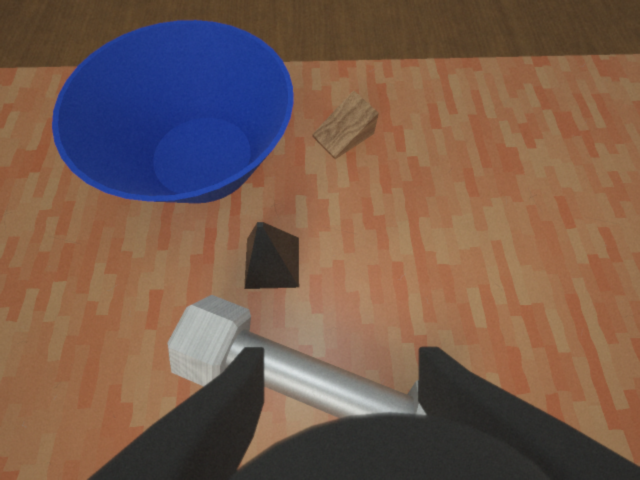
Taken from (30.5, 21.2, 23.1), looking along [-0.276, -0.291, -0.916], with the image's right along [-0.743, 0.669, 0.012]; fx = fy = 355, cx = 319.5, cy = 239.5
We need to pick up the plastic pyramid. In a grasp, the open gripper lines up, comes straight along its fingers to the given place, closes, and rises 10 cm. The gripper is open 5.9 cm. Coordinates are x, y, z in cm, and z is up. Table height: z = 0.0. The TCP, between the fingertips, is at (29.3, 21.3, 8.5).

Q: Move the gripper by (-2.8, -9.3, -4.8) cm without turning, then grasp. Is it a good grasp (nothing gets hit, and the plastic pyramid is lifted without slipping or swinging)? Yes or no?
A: Yes

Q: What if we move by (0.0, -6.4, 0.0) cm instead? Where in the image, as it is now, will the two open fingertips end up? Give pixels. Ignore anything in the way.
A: (172, 258) and (308, 258)

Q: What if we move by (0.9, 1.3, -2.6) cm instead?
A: (275, 417) and (411, 416)
